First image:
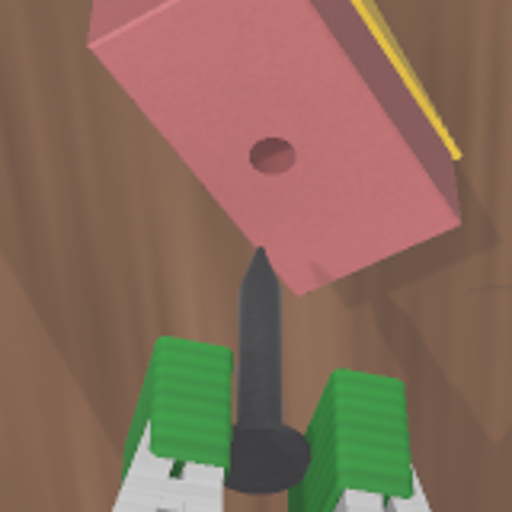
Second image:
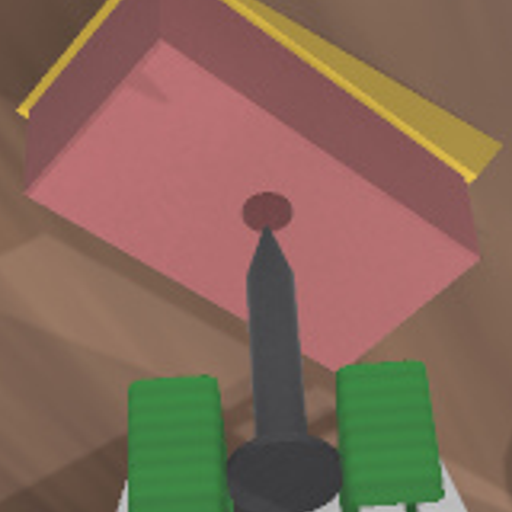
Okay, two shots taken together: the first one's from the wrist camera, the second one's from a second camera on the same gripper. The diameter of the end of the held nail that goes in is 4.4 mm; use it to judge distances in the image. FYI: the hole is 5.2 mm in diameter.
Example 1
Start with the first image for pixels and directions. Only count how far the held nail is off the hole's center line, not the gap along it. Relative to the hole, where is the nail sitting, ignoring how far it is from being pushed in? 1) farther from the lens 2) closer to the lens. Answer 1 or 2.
1
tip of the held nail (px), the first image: [260, 248]
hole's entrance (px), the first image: [272, 156]
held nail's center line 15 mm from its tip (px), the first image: [259, 348]
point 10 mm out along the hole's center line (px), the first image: [272, 216]
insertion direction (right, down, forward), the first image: [-0.01, -0.72, 0.69]
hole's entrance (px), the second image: [267, 212]
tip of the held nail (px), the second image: [266, 228]
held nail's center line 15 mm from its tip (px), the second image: [275, 347]
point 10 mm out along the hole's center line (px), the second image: [272, 284]
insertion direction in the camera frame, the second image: [-0.06, -0.82, 0.56]
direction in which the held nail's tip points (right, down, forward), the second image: [-0.06, -0.82, 0.56]
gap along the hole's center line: 8.7 mm
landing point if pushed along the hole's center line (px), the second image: [262, 166]
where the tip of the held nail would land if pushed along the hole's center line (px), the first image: [260, 195]
